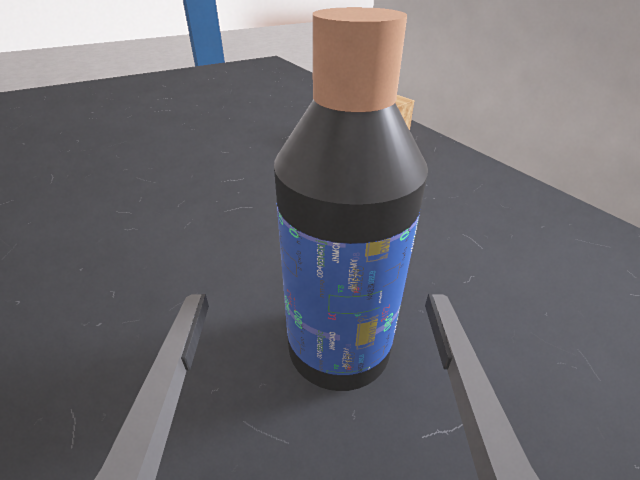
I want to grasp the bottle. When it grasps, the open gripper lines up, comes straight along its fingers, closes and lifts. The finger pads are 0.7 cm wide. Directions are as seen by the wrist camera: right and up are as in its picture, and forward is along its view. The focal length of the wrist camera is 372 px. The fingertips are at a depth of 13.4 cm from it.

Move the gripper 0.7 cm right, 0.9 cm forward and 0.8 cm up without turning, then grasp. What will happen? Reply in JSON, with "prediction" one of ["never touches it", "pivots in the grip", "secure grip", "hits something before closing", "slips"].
{"prediction": "slips"}

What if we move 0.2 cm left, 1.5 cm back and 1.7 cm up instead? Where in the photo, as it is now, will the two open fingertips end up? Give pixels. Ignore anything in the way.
(187, 255) and (433, 255)

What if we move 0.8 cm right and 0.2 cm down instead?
(229, 305) and (447, 305)
